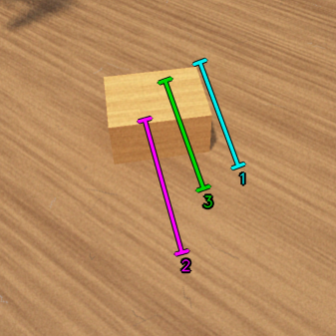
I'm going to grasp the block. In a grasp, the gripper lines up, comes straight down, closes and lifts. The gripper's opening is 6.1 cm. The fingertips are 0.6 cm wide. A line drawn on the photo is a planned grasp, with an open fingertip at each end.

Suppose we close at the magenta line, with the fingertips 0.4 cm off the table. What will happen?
A finger hits the block on the way in.
